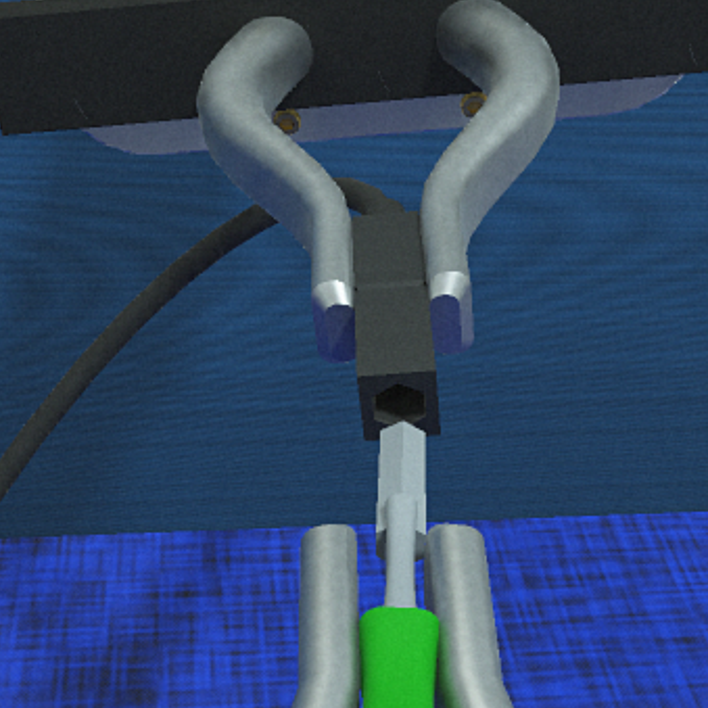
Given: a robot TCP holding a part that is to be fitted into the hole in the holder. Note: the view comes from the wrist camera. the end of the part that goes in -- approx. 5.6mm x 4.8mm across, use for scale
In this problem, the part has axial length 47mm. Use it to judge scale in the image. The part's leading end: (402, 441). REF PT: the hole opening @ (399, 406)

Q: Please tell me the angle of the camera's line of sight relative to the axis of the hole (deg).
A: 42
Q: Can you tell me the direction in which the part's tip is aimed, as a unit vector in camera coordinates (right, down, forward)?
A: [0.05, -0.41, 0.91]
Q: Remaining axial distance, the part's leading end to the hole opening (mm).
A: 5.7 mm
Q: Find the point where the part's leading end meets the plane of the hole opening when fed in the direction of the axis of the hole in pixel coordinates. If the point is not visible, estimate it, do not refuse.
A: (399, 406)
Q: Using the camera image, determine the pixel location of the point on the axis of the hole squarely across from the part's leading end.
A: (402, 441)
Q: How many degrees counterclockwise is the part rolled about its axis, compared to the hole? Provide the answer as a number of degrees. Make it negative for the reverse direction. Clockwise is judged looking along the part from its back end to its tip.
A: -6
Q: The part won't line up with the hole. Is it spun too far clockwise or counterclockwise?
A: It's spun 6° too far clockwise.
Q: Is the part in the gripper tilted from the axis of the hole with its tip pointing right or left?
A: right
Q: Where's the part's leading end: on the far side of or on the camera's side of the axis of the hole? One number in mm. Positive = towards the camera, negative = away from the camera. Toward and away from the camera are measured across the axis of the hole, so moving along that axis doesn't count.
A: 0.0
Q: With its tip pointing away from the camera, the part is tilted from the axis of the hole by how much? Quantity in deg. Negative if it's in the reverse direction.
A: +9
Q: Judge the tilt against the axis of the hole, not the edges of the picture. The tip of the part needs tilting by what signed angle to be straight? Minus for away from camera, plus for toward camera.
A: +9°
